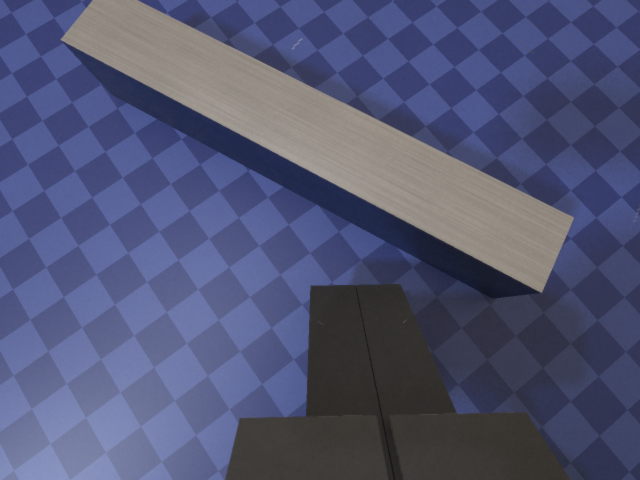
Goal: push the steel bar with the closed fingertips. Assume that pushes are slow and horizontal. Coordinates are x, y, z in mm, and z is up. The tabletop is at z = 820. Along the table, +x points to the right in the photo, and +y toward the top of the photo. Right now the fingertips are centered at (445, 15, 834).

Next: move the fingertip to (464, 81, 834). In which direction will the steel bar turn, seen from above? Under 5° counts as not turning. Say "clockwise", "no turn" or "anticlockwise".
anticlockwise
